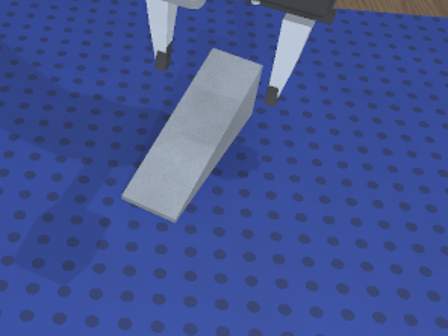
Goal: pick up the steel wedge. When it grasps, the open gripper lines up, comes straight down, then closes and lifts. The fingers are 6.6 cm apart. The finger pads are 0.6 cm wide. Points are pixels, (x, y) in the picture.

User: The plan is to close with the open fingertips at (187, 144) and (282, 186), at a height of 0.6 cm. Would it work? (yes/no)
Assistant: no
